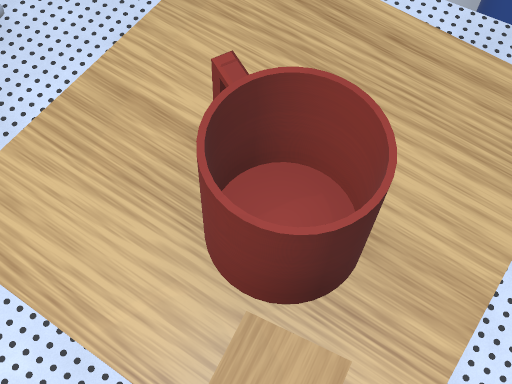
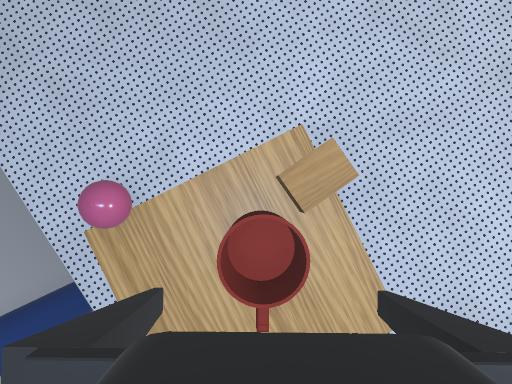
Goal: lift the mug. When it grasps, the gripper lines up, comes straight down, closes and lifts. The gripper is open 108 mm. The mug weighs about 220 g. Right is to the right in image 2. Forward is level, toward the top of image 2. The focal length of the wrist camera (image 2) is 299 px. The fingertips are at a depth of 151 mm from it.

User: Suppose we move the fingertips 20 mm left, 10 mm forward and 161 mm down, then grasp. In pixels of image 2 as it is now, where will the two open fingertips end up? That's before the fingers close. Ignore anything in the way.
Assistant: (190, 236) and (293, 238)

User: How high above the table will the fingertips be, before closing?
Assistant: 45 mm

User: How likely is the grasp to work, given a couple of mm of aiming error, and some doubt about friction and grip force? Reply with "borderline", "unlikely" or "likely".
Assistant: unlikely

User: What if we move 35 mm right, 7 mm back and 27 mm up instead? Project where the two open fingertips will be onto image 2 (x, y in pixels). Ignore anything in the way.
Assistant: (227, 340) and (488, 343)

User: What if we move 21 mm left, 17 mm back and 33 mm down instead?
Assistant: (144, 309) and (321, 311)

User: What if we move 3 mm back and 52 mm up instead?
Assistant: (116, 361) and (441, 364)

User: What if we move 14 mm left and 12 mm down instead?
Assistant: (143, 292) and (342, 294)

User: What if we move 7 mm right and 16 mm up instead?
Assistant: (167, 311) and (406, 314)

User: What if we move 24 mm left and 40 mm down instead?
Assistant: (143, 278) and (313, 280)

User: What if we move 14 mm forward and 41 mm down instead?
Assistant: (182, 255) and (350, 258)

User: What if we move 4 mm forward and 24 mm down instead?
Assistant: (175, 277) and (360, 280)
